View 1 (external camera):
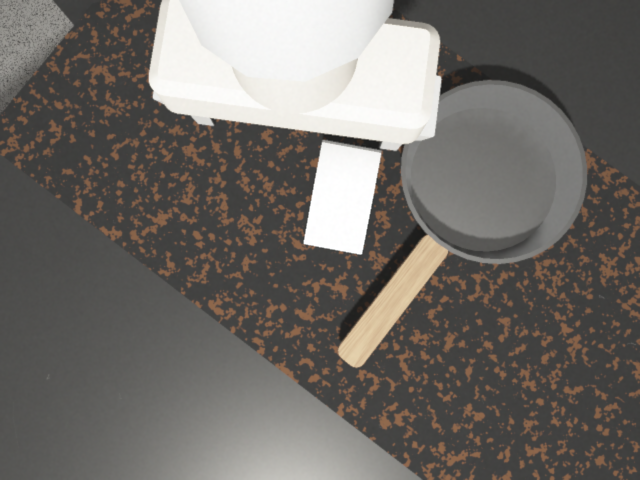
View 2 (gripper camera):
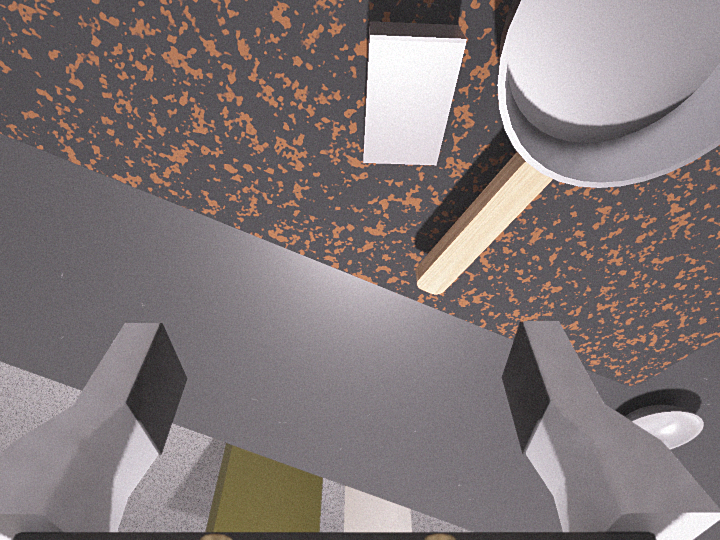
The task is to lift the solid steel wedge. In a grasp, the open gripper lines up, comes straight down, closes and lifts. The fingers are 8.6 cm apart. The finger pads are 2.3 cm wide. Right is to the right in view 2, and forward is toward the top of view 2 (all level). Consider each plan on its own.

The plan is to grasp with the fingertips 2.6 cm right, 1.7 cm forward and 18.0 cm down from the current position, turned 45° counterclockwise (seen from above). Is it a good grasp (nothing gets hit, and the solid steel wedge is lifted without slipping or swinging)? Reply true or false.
false

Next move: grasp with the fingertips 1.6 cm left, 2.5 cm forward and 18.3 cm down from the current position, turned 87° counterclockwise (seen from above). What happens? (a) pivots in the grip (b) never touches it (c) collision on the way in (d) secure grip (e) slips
b

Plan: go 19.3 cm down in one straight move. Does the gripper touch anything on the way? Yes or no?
Yes
